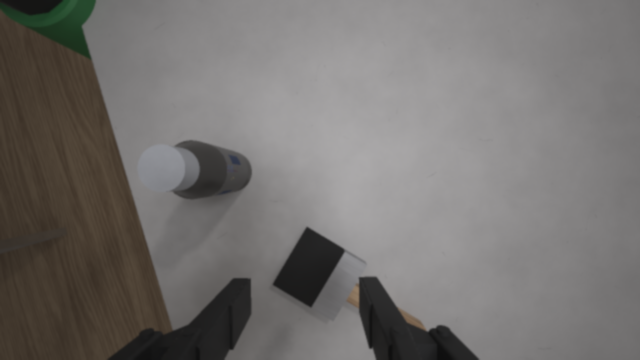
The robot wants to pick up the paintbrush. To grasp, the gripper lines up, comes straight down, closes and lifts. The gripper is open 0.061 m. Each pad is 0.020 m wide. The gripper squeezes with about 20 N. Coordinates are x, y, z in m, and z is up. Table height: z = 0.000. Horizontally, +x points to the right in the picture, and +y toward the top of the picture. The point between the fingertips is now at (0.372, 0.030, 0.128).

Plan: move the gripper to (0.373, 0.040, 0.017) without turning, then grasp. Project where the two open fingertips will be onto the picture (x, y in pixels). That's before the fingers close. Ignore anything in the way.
(281, 235) and (343, 234)

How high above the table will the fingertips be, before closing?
0.017 m

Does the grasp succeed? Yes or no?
No

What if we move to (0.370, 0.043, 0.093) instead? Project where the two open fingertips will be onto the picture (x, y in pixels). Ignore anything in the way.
(261, 255) and (348, 254)

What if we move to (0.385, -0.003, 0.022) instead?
(293, 281) and (356, 280)

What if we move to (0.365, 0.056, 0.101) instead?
(251, 239) and (342, 238)

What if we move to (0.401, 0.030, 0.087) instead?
(305, 270) and (390, 269)
